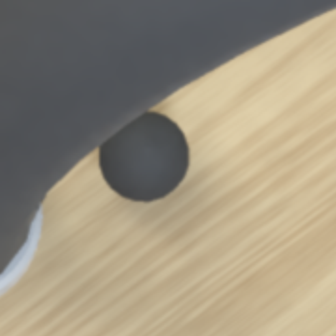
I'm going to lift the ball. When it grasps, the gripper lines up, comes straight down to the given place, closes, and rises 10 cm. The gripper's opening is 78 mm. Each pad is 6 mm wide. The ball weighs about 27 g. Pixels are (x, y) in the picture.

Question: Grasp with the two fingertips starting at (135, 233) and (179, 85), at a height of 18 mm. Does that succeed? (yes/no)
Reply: yes
